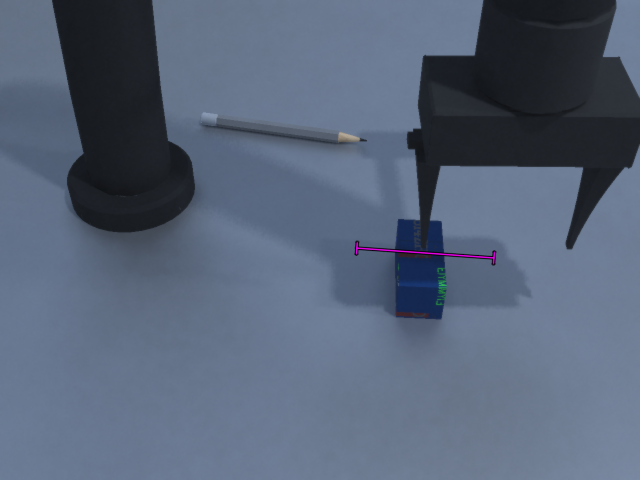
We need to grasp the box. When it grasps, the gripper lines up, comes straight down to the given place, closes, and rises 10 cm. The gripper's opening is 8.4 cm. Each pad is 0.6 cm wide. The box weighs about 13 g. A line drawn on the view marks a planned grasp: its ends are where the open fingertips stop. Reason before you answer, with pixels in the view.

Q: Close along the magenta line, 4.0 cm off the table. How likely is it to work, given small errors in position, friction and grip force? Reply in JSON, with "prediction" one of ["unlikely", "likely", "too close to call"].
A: Open fingertips: (356, 248) and (493, 257)
Way in: clear.
Between the pads: nothing. They close 1.1 cm short of it.
Answer: {"prediction": "unlikely"}
